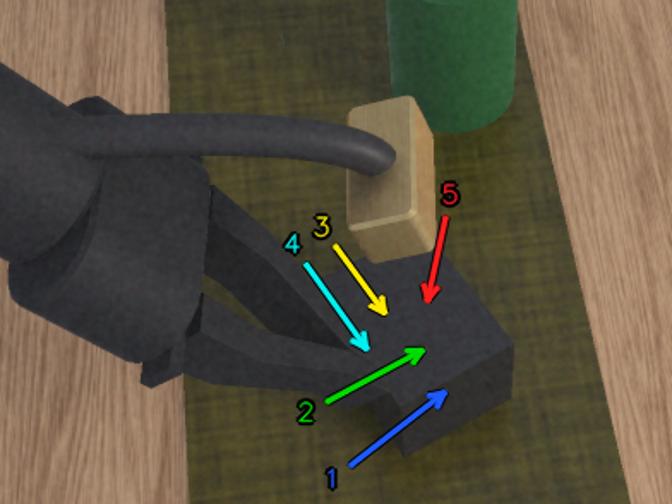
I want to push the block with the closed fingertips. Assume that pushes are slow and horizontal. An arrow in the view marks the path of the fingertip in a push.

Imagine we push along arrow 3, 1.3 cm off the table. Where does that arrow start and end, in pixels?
From (335, 246) to (384, 312)

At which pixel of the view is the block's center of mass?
(413, 341)

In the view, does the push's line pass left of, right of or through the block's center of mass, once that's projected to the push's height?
Through it

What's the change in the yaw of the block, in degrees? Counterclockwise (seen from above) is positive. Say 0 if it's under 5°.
0
